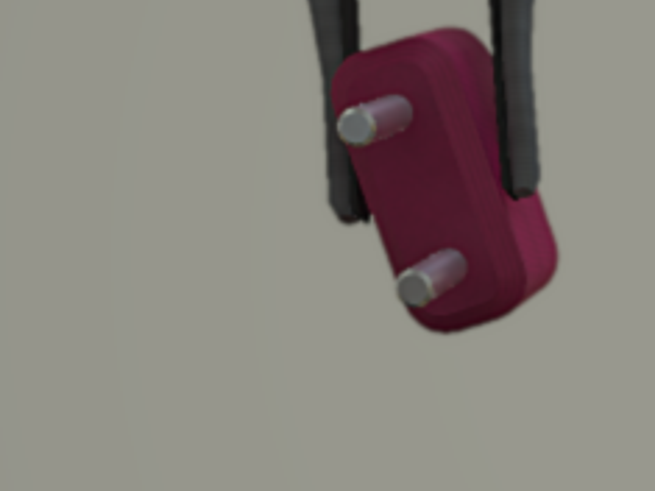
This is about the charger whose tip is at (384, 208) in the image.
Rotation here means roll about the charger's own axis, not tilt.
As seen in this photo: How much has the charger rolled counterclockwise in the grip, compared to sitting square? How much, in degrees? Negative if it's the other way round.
9

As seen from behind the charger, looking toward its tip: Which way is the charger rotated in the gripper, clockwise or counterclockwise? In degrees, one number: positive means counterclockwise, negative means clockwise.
-9

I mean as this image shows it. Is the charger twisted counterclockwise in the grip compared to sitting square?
yes

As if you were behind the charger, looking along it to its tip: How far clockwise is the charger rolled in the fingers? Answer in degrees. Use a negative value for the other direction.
9

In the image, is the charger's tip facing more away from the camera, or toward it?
toward
